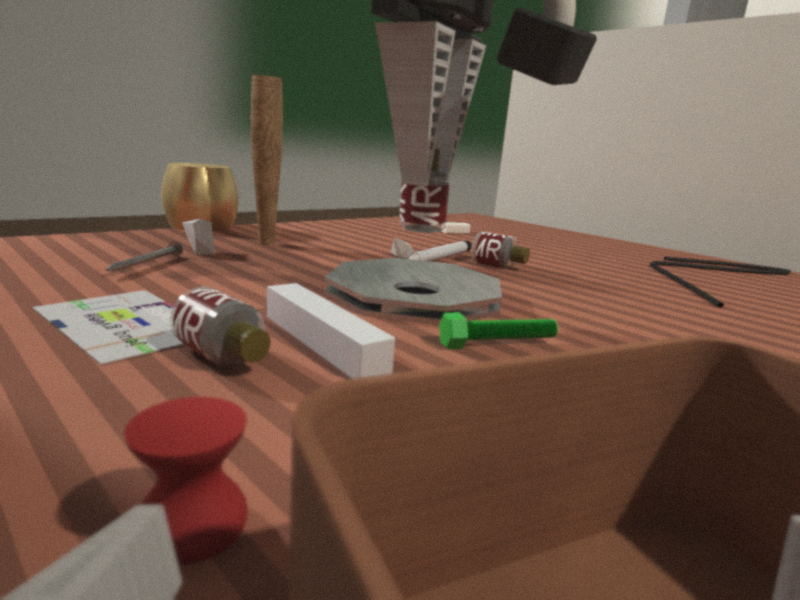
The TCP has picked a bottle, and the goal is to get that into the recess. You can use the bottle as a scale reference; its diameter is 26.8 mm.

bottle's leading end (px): x=422, y=228
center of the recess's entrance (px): x=417, y=287
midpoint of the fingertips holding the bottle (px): x=426, y=181
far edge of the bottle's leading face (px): x=422, y=224
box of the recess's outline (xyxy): [393, 281, 440, 294]
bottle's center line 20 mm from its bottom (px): x=424, y=193
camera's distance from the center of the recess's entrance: 30.5 cm
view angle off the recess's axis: 75 degrees
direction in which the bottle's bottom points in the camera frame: [-0.05, 0.94, 0.35]
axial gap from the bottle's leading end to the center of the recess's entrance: 3.55 cm
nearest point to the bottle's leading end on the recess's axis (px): x=422, y=228
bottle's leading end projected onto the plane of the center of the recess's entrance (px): x=417, y=287
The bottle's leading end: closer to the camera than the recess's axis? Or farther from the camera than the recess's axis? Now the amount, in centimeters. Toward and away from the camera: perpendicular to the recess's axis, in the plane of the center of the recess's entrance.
Unclear from this view: somewhere between 0.60 cm closer and 0.40 cm farther. A closer look or another angle would help.
